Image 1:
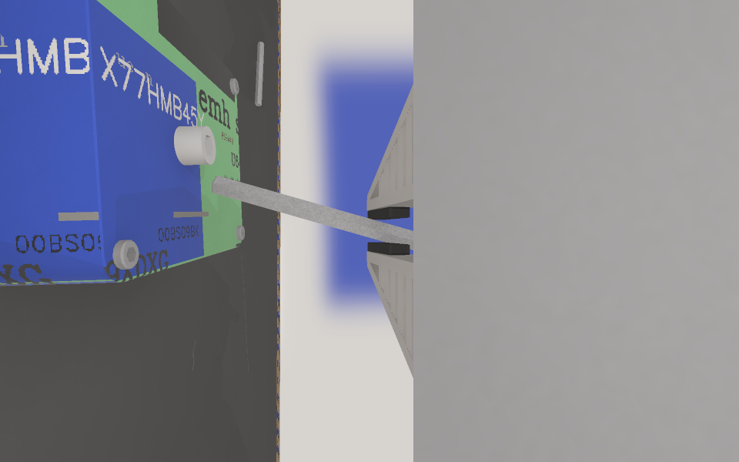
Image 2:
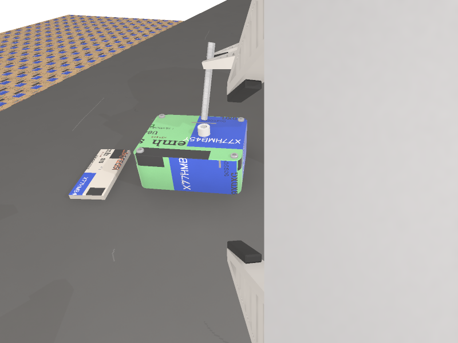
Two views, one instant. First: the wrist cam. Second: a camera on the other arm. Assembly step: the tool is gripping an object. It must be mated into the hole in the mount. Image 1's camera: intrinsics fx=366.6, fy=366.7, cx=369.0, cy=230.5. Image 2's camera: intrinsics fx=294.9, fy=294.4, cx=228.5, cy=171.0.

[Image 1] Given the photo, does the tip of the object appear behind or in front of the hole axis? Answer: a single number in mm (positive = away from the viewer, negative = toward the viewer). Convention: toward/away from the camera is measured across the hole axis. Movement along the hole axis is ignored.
0
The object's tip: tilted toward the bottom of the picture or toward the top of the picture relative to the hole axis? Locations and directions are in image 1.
up
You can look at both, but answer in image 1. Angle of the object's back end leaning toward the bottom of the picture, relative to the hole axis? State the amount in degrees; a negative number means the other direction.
16
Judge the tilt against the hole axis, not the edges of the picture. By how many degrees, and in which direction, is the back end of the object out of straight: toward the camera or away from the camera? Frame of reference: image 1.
9°, toward the camera
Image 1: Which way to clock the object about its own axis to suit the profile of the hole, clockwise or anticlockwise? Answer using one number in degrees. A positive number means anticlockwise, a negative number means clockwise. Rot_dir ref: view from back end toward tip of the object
2
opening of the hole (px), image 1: (208, 145)
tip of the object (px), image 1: (215, 184)
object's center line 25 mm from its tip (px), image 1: (301, 208)
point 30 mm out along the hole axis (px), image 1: (320, 143)
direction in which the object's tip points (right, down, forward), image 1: [-0.96, -0.27, 0.05]
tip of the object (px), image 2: (204, 119)
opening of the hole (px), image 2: (203, 126)
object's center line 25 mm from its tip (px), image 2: (207, 89)
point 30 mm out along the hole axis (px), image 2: (200, 91)
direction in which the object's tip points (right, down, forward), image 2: [-0.13, 0.92, 0.37]
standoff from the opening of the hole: 1 mm
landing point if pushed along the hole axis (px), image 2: (204, 120)
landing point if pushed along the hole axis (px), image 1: (212, 184)
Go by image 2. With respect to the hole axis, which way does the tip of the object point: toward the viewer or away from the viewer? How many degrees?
15° toward
